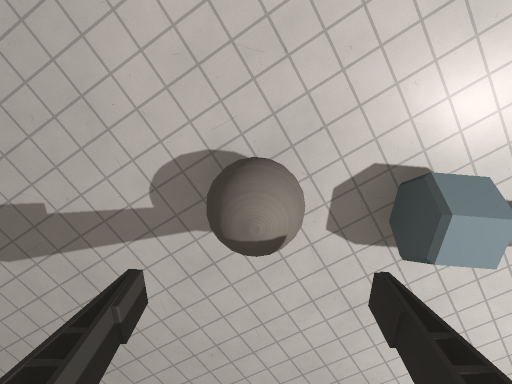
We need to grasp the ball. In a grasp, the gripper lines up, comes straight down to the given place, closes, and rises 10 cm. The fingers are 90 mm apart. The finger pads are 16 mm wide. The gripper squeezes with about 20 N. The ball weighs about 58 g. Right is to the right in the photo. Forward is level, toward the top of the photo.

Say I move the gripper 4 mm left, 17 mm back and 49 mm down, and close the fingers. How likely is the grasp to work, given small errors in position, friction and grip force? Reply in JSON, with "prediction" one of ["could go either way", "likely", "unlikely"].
{"prediction": "unlikely"}

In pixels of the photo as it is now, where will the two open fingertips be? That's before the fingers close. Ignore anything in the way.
(176, 254) and (327, 255)

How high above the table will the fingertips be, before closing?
37 mm

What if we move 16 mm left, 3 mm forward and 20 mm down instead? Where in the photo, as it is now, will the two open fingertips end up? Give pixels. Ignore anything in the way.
(128, 252) and (320, 254)

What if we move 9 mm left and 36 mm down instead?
(156, 239) and (327, 241)
